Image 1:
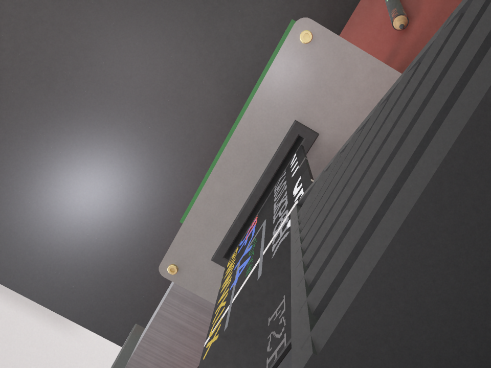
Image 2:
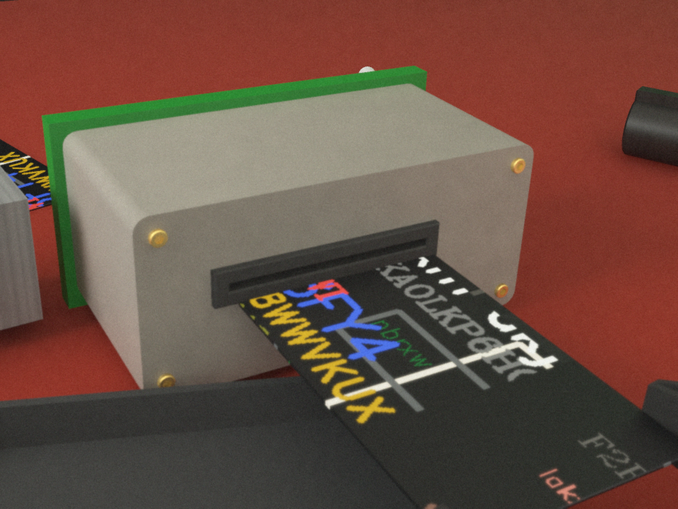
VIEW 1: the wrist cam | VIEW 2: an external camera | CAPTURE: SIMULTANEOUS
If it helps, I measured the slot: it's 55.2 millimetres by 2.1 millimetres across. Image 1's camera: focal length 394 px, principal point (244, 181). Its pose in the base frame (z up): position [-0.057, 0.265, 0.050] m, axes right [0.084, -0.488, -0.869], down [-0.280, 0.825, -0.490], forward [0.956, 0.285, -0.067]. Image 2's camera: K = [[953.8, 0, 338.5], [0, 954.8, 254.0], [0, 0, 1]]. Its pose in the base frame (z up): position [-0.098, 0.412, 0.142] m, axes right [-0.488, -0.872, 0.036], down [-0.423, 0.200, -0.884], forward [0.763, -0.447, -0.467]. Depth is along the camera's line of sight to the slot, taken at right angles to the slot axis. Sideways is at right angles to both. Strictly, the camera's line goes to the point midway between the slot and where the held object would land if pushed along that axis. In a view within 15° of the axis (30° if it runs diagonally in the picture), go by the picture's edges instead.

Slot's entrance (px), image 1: (261, 201)
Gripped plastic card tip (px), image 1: (262, 210)
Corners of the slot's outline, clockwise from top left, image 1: (298, 136), (303, 139), (228, 259), (224, 257)
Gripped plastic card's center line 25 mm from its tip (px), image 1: (258, 240)
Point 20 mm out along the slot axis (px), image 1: (259, 222)
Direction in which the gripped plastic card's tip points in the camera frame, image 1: [0.08, -0.28, 0.96]
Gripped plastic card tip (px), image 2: (341, 278)
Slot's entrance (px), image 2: (333, 264)
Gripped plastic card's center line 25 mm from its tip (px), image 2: (396, 328)
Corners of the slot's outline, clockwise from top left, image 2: (231, 284), (426, 239), (425, 246), (231, 292)
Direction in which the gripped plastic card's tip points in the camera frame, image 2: [-0.49, -0.42, 0.76]
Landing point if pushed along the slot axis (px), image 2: (330, 268)
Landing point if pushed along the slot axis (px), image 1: (262, 204)
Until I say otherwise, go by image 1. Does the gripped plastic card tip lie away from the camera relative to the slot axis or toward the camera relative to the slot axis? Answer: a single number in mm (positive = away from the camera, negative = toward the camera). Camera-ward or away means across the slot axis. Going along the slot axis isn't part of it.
1
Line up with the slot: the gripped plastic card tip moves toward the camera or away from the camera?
Toward
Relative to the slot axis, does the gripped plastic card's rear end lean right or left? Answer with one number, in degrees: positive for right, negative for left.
0
